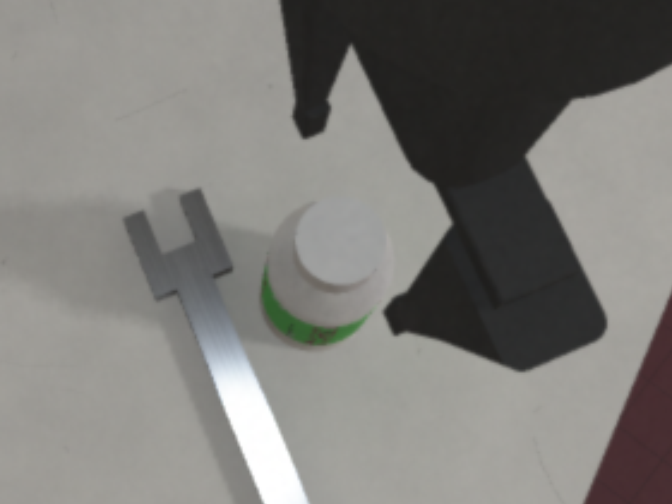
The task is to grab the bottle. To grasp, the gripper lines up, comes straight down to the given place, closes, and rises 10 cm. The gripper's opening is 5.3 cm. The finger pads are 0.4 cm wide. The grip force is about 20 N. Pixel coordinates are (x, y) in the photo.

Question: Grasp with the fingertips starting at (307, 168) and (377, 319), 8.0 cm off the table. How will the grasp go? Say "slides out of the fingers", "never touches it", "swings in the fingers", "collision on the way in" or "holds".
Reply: holds
